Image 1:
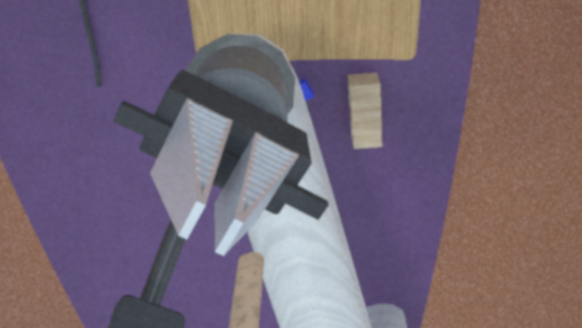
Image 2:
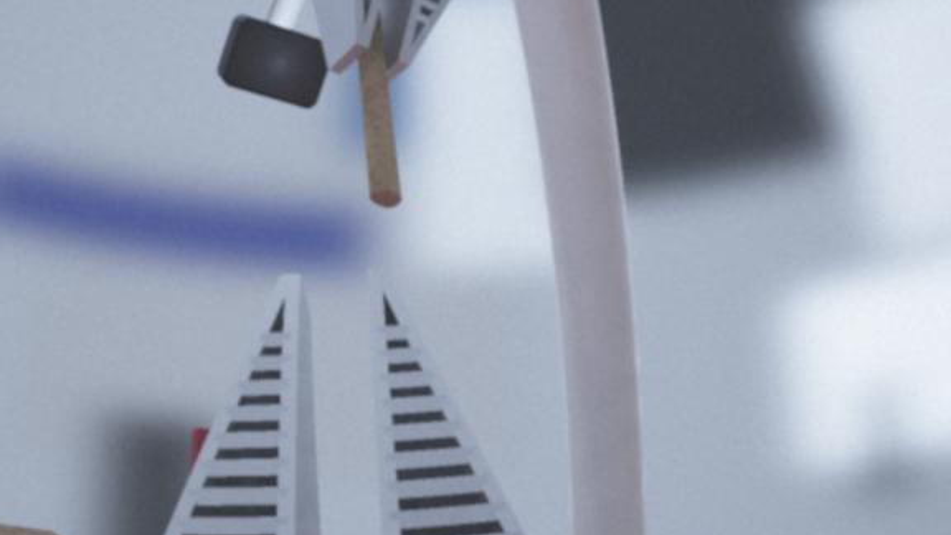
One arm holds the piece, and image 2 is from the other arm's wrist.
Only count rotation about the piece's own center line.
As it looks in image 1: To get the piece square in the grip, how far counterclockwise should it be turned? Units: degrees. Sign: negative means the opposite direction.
-17
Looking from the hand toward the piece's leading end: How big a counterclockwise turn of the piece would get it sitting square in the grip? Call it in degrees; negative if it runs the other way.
-17
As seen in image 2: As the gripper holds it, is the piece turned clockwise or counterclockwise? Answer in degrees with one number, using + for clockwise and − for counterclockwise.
17
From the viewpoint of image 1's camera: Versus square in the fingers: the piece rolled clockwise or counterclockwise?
counterclockwise
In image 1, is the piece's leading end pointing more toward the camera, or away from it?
away
